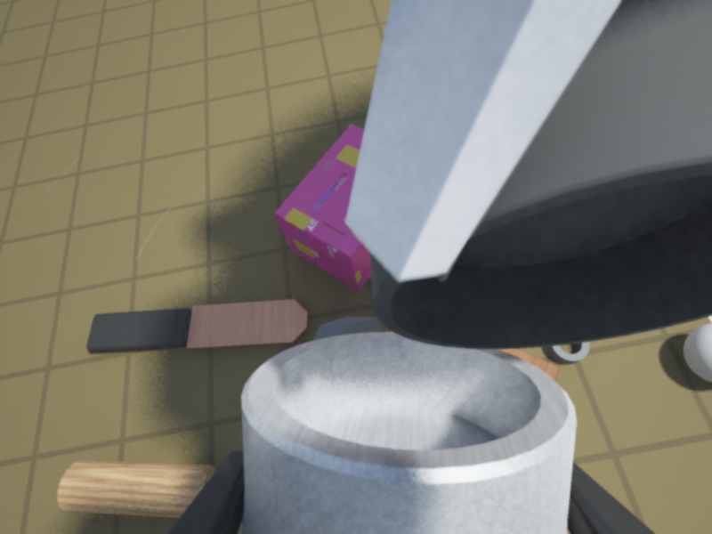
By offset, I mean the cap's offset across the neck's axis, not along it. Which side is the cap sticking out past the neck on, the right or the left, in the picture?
right
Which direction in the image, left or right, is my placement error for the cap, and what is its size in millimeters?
Right, 23.1 mm
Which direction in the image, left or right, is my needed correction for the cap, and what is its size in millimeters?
Left, 23.1 mm
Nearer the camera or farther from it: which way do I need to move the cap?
Farther from it.
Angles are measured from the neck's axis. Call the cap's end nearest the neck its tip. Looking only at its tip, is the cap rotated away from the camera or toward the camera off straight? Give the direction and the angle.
Toward the camera, 32°
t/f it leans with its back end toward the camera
false
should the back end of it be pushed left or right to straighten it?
right
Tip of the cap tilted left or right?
Right
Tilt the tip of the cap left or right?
Left
